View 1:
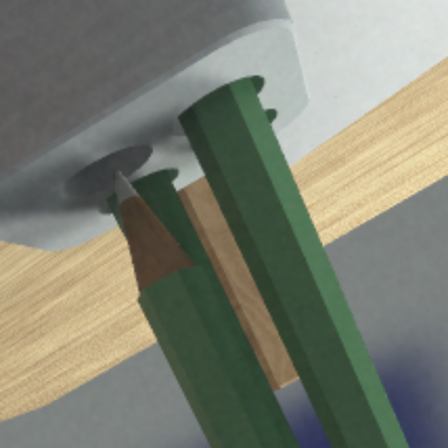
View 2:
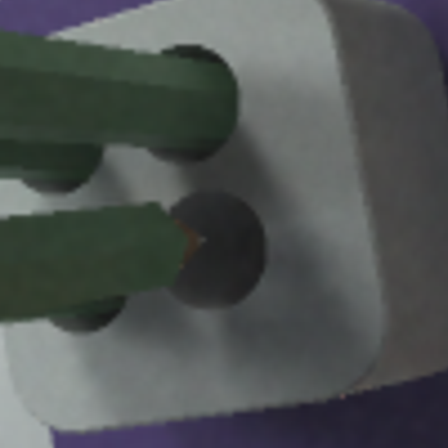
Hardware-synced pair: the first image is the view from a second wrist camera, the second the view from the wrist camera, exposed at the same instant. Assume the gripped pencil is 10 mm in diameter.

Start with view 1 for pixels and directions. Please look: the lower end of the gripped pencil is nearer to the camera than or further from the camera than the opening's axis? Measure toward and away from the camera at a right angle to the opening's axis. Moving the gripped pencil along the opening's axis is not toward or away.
further

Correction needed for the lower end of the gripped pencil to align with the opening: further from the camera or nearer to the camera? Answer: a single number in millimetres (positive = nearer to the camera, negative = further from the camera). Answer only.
+1.2

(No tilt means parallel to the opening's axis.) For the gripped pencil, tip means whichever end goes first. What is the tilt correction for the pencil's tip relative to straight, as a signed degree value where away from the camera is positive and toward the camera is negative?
-3°

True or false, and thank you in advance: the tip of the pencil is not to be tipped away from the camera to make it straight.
True

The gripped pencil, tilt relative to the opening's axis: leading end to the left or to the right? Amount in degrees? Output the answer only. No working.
1 degree right
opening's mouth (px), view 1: [106, 173]
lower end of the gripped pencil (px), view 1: [115, 173]
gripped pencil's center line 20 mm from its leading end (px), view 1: [190, 326]
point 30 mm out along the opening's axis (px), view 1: [220, 397]
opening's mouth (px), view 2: [209, 250]
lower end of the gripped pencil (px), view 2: [199, 239]
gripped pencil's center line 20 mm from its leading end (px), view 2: [117, 251]
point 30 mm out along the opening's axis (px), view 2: [75, 257]
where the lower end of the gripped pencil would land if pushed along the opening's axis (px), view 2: [200, 239]
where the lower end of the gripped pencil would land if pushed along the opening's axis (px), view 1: [115, 171]

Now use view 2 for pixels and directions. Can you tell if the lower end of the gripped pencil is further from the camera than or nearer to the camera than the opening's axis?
further

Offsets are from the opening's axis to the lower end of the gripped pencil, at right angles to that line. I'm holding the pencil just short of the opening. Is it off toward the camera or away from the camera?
It's off away from the camera.
